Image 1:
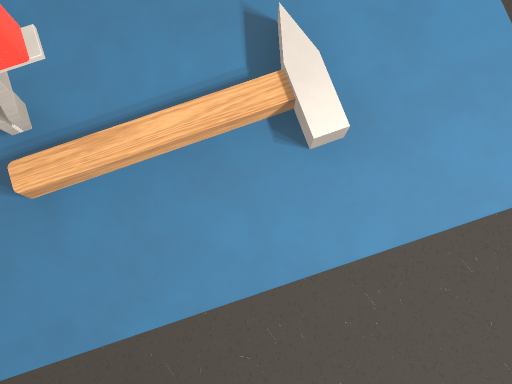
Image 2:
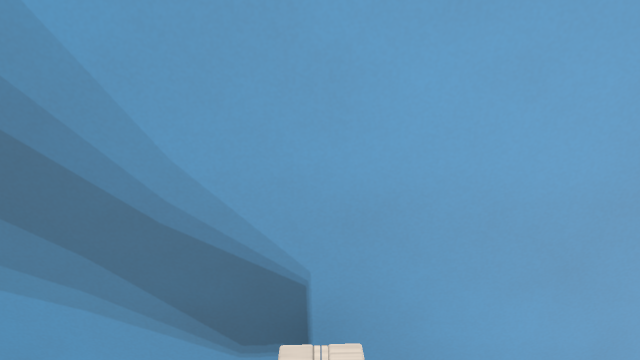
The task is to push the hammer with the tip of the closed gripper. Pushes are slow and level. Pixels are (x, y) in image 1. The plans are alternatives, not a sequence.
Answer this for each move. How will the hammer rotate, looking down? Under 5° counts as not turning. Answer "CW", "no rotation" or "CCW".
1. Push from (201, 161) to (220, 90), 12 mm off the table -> CW
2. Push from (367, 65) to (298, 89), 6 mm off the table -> no rotation
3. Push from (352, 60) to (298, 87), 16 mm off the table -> no rotation
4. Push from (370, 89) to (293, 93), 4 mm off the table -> no rotation
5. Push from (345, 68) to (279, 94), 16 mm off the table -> no rotation
